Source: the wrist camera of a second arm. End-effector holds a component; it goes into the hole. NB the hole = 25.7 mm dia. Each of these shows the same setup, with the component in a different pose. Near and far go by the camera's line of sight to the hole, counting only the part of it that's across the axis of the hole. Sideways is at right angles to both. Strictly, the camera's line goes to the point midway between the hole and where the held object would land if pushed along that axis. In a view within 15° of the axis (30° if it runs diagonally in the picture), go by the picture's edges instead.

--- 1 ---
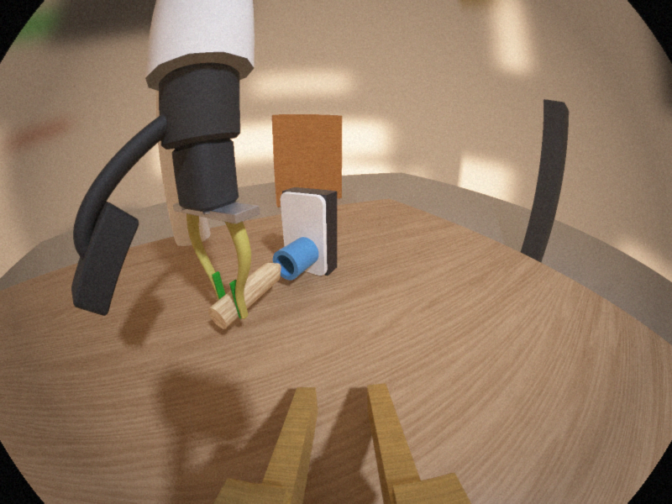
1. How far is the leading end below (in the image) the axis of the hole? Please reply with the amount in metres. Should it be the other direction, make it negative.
-0.003
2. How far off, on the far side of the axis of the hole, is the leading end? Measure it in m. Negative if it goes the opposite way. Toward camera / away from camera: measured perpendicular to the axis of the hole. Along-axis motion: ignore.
-0.002
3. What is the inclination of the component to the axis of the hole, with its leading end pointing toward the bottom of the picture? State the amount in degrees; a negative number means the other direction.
-4.1
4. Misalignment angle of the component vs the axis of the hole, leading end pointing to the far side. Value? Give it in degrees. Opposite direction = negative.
2.1
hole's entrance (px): (284, 265)
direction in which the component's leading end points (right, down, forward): [0.40, -0.44, 0.80]

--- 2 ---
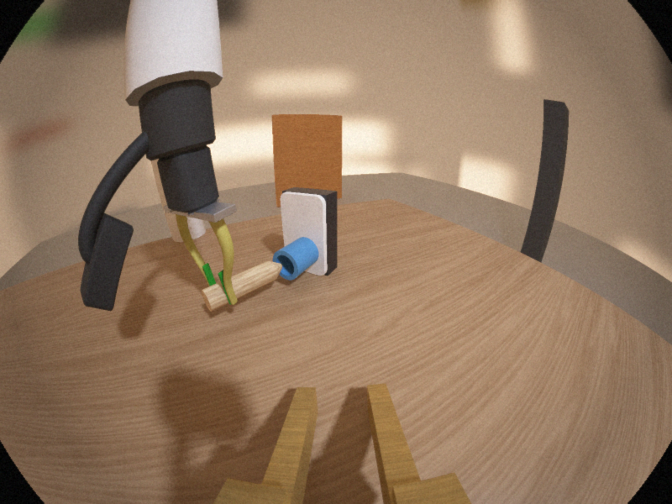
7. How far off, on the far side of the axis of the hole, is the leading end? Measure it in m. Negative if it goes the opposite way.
0.006
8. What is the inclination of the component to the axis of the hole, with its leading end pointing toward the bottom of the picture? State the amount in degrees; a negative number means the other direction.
8.4
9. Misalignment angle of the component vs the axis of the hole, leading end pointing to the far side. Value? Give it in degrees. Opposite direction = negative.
-8.9
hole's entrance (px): (284, 265)
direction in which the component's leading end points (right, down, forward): [0.65, -0.32, 0.69]

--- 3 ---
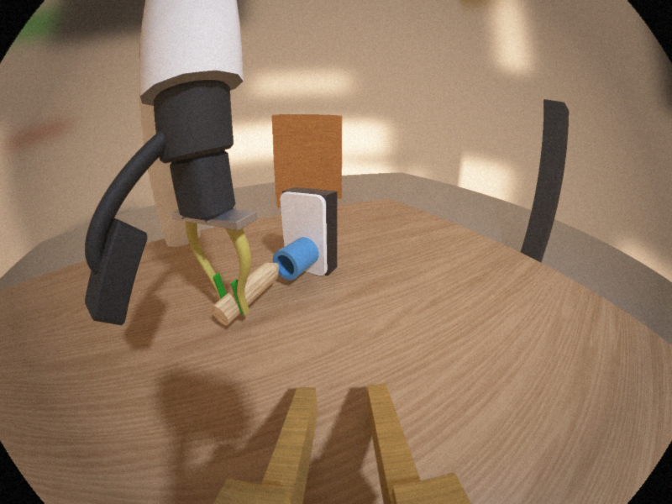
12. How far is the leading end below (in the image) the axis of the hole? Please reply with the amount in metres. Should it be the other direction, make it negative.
-0.005
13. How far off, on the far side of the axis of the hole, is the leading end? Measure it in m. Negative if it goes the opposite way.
0.011
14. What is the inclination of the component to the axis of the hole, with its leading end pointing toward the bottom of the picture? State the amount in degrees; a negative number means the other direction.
-5.1
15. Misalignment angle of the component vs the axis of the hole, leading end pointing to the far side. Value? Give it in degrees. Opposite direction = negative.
1.8
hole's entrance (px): (284, 265)
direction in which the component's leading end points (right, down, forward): [0.40, -0.45, 0.80]

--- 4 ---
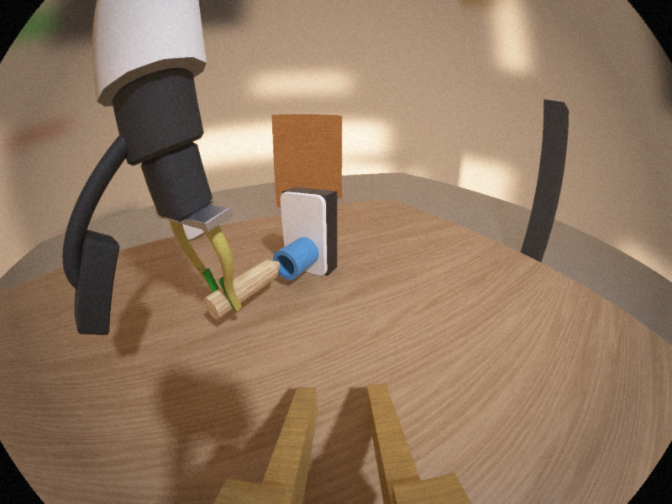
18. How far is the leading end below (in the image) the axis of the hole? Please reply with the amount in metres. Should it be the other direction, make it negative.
-0.006
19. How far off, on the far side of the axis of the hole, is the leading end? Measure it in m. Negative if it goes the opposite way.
0.002
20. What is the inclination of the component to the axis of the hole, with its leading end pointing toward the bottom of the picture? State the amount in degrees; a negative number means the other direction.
0.6
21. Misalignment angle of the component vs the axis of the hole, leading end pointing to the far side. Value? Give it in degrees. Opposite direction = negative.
-0.6
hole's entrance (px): (284, 265)
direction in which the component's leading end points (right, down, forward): [0.48, -0.39, 0.78]

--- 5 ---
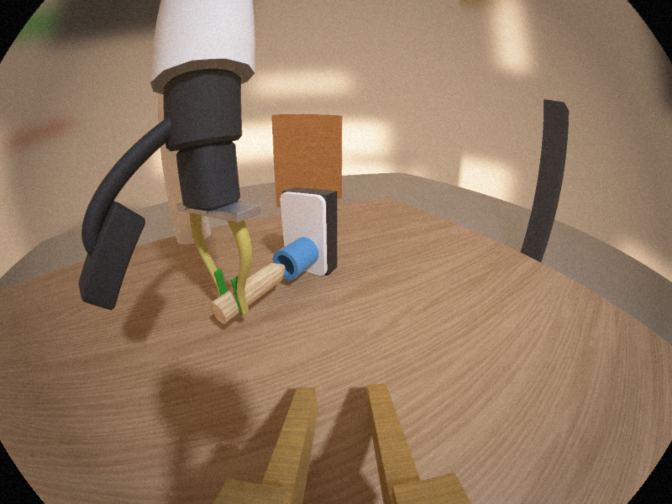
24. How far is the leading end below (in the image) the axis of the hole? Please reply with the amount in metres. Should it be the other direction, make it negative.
0.000
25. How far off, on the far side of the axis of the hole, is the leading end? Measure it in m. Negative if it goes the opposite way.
0.000
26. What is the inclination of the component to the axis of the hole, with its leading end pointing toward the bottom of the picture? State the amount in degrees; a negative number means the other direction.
0.0
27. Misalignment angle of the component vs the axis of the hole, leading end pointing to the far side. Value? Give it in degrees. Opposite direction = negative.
0.0
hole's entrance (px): (284, 265)
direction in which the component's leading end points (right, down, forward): [0.47, -0.39, 0.79]

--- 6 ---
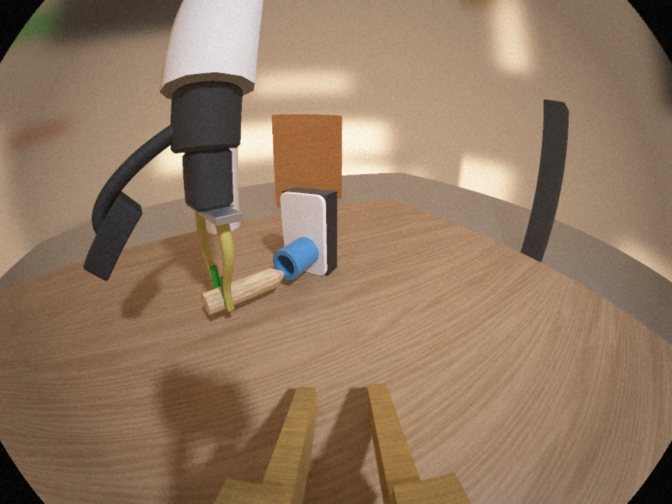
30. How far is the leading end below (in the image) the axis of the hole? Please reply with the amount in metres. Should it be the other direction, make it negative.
0.006
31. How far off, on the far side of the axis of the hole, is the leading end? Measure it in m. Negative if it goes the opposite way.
0.006
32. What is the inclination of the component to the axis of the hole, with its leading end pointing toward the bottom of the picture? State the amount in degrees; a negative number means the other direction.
12.1
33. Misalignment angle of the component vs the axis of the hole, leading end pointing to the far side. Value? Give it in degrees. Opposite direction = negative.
-8.6
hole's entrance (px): (284, 265)
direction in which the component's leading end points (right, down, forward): [0.67, -0.27, 0.69]

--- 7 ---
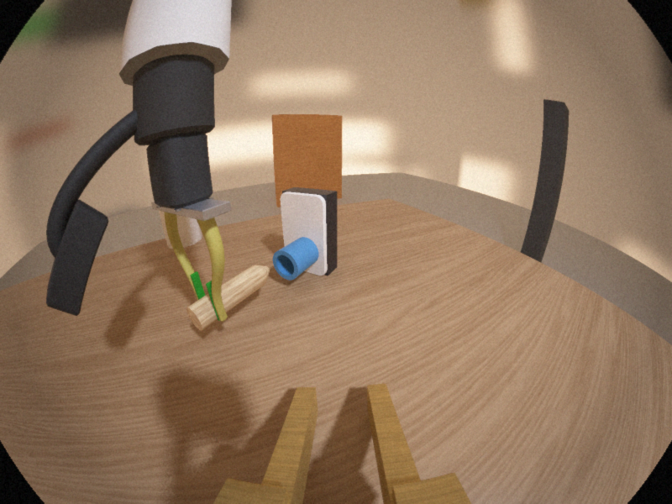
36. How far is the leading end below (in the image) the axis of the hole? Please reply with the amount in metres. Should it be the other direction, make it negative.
-0.007
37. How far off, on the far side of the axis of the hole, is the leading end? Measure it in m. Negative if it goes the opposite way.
-0.004
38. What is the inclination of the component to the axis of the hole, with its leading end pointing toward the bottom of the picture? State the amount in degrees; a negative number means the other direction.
0.0
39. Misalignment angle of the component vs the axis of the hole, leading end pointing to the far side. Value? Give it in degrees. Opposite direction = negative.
0.0
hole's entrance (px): (284, 265)
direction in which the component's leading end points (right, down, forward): [0.47, -0.39, 0.79]

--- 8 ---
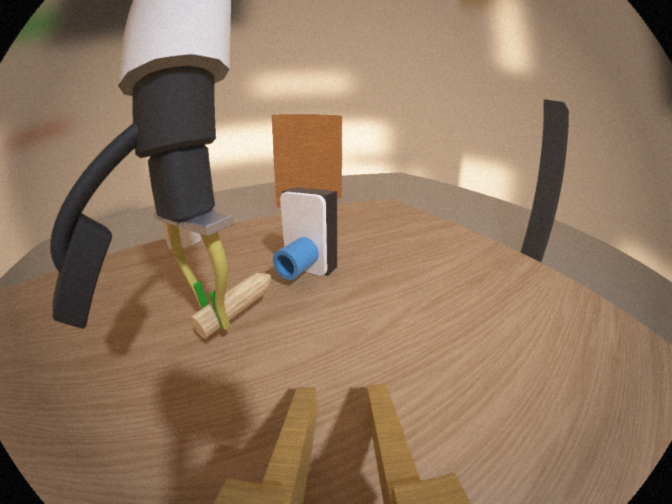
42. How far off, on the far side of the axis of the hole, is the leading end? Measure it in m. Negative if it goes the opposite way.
0.000
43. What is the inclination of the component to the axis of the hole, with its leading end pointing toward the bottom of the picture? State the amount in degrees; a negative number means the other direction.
0.0
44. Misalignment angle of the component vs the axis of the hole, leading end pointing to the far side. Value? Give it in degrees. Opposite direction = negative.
-0.1
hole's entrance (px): (284, 265)
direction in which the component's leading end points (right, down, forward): [0.47, -0.39, 0.79]
